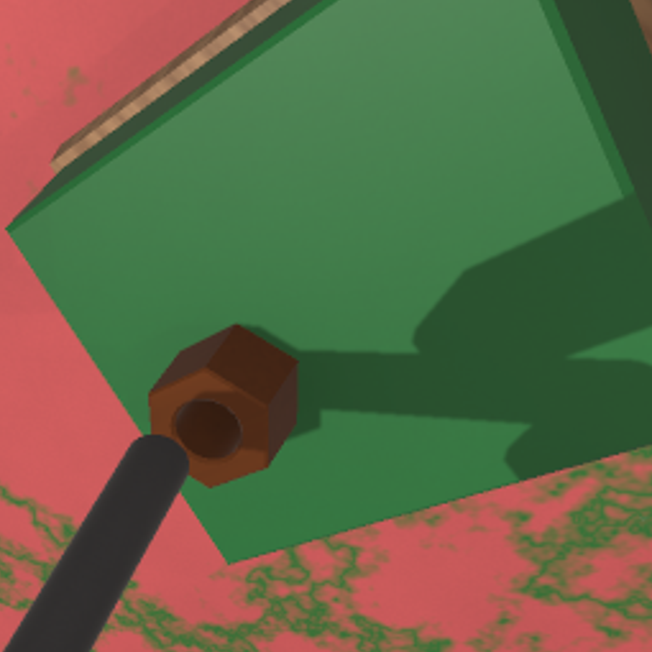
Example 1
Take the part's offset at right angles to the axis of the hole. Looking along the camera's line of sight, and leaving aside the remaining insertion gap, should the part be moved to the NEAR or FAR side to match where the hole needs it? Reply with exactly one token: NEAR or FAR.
FAR
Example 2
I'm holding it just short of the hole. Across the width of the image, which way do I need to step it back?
To the right.
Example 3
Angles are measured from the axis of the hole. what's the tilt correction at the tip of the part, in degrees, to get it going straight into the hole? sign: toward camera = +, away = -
+5°
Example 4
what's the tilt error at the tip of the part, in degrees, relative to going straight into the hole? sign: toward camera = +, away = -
-5°
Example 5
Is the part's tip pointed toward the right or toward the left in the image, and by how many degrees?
Toward the left, 4°
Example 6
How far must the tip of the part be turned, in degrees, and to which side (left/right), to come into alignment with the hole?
4 degrees, right
